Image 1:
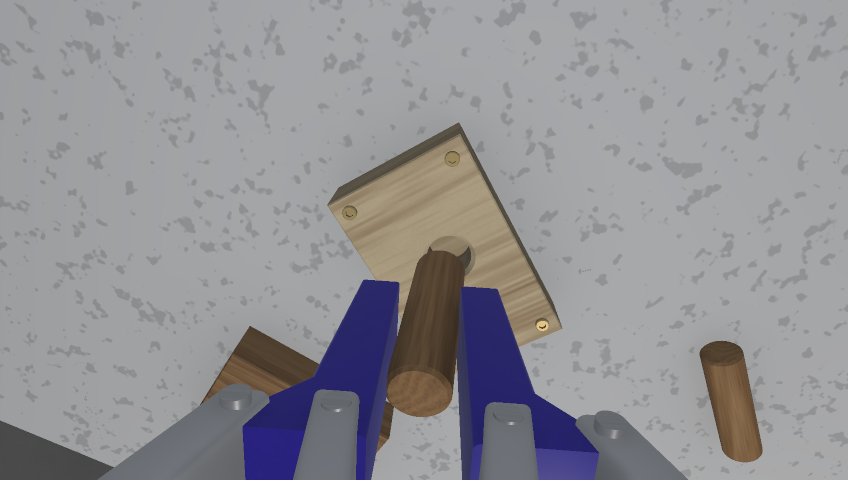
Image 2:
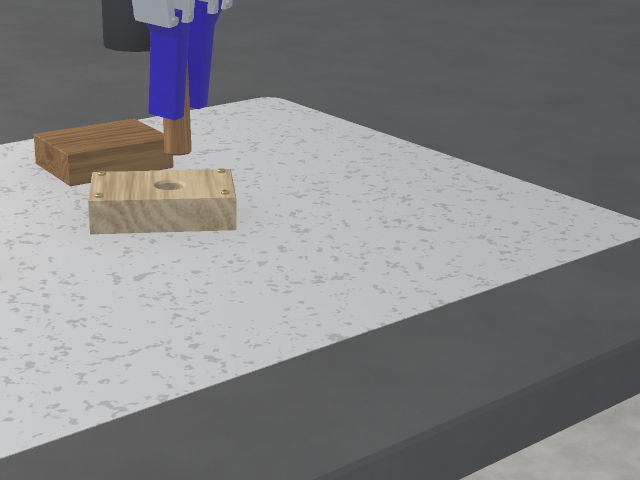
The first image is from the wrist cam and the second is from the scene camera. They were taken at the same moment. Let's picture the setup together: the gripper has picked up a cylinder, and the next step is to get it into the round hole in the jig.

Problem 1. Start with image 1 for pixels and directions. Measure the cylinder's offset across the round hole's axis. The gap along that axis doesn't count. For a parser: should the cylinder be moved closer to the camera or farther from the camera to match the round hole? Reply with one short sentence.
It should be moved farther from the camera.

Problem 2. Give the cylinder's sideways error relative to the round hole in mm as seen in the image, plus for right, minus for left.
-2.6 mm

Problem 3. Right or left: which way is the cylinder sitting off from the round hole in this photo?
left

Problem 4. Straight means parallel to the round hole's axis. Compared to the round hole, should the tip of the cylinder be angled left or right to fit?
Left.

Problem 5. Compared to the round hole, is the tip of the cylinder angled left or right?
Right.

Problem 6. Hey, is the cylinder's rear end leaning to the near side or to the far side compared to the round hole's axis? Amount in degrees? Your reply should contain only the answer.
4 degrees to the far side
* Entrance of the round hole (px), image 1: x=449, y=257
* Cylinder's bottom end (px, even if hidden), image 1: x=440, y=270
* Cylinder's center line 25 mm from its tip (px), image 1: x=431, y=320
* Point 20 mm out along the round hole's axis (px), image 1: x=448, y=286
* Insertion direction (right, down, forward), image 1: [0.05, -0.40, 0.92]
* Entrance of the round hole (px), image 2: x=169, y=184
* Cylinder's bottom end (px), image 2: x=178, y=153
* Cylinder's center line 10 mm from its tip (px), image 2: x=177, y=134
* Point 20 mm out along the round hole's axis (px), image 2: x=168, y=149
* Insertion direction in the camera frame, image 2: [-0.02, 0.93, 0.36]
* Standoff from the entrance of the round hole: 17.9 mm
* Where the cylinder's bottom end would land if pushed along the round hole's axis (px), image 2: x=179, y=184
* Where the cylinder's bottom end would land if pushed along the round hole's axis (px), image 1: x=441, y=246
